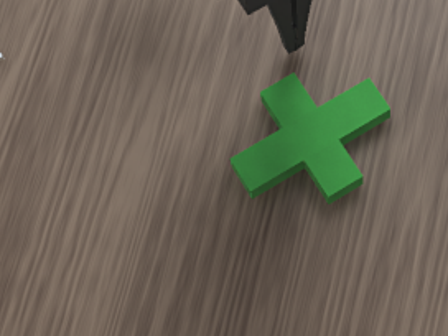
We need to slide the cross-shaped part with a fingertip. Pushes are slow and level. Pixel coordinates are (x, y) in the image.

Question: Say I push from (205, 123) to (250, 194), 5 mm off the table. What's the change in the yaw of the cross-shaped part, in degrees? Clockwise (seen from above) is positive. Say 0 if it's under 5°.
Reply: -24
